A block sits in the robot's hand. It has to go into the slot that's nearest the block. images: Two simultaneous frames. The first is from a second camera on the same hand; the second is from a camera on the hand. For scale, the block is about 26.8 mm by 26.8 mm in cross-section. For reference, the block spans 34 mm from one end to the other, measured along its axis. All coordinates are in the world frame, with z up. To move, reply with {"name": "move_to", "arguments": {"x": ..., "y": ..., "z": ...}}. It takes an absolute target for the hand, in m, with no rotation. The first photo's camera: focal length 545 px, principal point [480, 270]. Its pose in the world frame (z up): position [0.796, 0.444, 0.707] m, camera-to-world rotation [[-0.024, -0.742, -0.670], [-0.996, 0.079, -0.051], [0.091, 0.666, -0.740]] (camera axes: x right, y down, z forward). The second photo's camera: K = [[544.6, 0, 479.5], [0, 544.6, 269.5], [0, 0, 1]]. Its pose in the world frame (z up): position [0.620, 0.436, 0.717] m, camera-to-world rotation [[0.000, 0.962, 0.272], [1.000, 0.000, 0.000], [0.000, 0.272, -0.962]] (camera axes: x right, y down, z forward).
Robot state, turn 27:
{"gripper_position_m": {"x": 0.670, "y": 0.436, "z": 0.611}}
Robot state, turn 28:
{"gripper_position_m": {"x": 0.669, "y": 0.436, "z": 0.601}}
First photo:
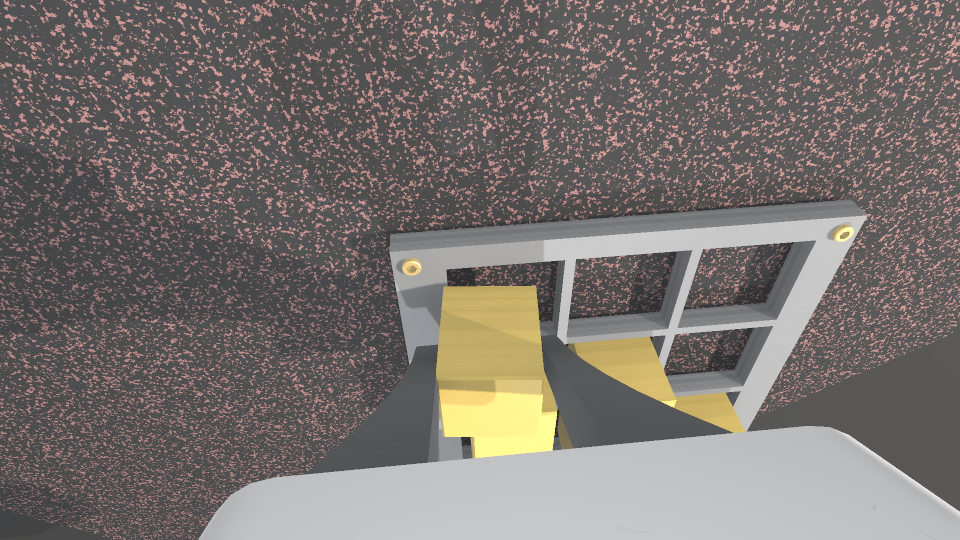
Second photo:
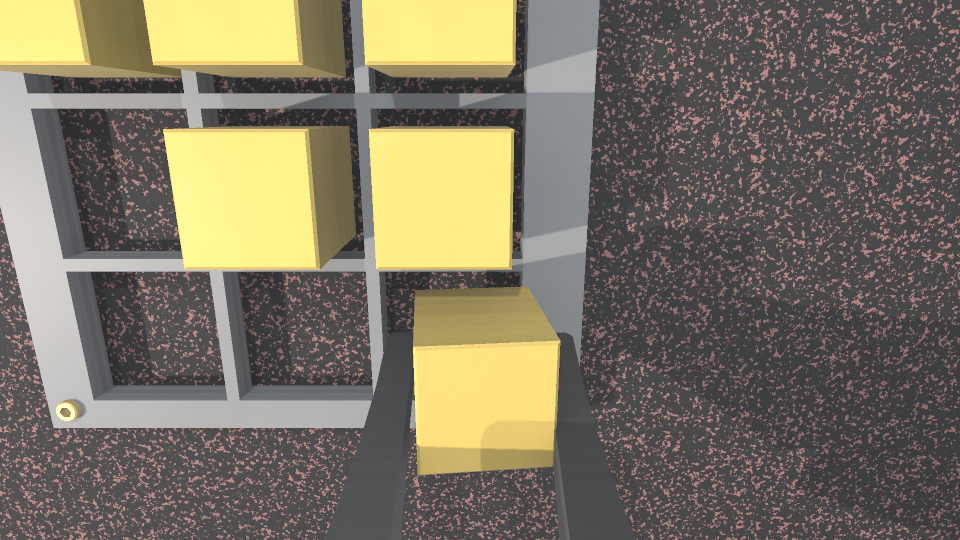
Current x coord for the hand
0.669

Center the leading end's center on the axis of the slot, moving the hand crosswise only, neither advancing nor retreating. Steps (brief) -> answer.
Now at {"x": 0.669, "y": 0.436, "z": 0.601}
Move by {"x": 0.001, "y": -0.005, "z": 0.000}
x: 0.669 + 0.001 = 0.670
y: 0.436 - 0.005 = 0.431
z: 0.601 + 0.000 = 0.601
So: {"name": "move_to", "arguments": {"x": 0.670, "y": 0.431, "z": 0.601}}

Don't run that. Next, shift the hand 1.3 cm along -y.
{"name": "move_to", "arguments": {"x": 0.669, "y": 0.423, "z": 0.601}}
